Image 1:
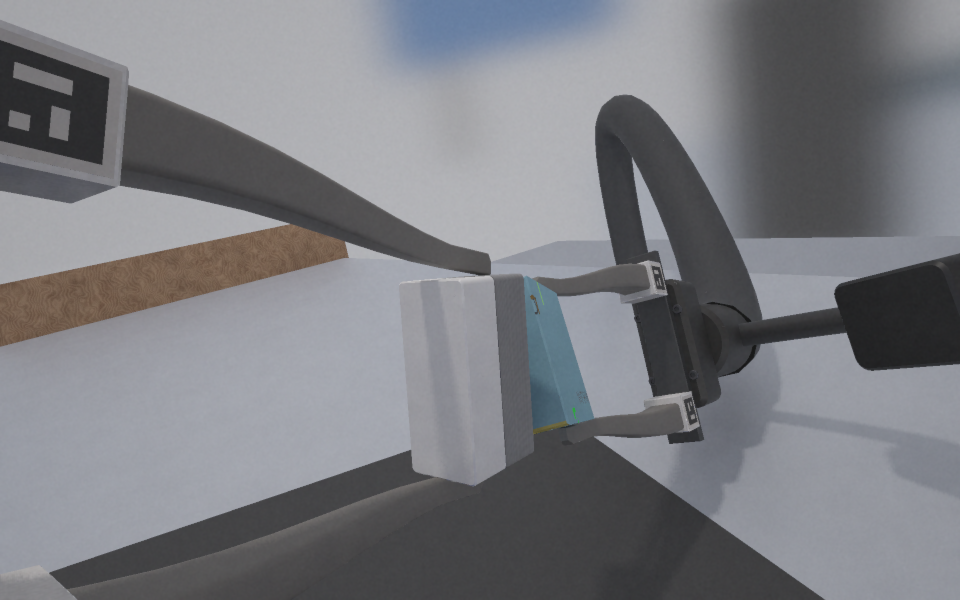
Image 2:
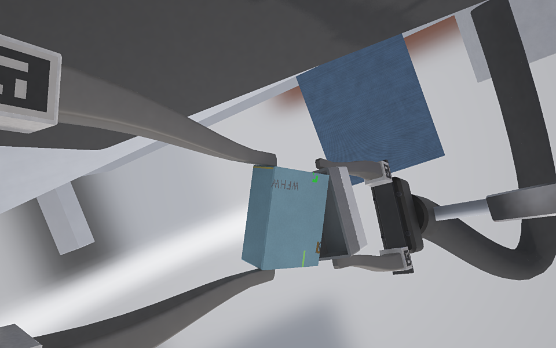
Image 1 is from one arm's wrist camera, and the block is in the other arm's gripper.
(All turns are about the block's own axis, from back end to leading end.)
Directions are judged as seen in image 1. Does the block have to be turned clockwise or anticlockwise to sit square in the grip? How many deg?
6° clockwise
